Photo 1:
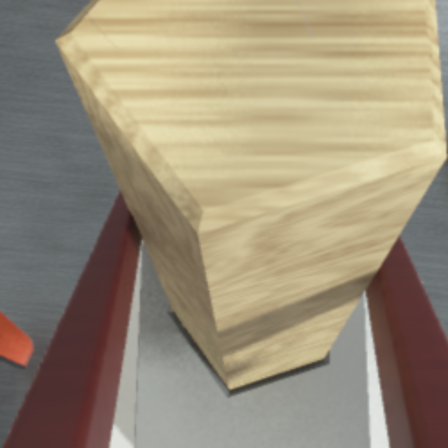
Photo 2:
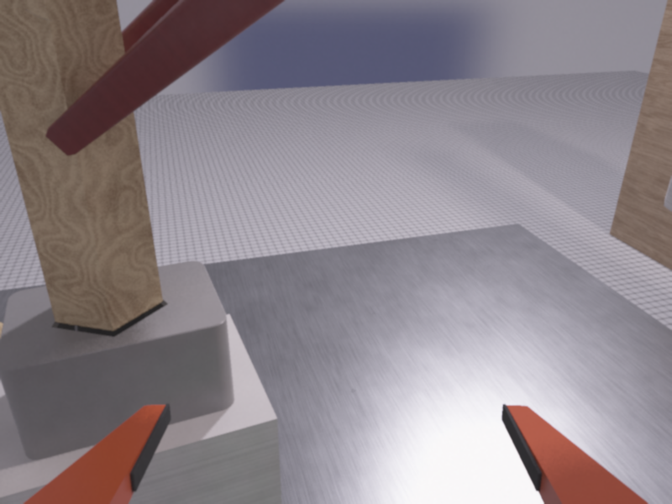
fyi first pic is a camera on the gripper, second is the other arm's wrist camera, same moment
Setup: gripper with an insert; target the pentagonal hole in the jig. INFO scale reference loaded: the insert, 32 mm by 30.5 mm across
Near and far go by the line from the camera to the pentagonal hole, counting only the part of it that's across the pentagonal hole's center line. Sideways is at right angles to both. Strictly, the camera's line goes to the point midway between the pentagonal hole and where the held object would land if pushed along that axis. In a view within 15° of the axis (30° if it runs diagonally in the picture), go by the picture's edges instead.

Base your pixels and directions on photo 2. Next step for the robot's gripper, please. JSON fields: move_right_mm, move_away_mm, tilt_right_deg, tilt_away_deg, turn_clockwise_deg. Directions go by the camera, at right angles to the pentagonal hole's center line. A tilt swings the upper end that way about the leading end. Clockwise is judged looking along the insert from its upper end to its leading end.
{"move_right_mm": 0.0, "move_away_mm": 0.0, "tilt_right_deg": 0, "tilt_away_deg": 0, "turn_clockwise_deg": 0}
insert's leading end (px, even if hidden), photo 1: (255, 310)
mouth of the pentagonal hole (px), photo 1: (255, 310)
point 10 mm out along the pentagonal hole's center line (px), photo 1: (256, 300)
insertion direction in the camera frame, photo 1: [0.00, 0.30, 0.95]
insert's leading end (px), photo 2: (110, 305)
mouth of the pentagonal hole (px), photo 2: (110, 306)
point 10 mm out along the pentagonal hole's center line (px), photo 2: (105, 279)
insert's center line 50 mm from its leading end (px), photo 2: (79, 156)
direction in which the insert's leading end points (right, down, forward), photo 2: [-0.01, 0.89, 0.45]
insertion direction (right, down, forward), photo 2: [-0.01, 0.89, 0.45]
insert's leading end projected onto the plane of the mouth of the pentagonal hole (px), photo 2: (110, 306)
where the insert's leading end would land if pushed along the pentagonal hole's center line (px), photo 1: (255, 310)
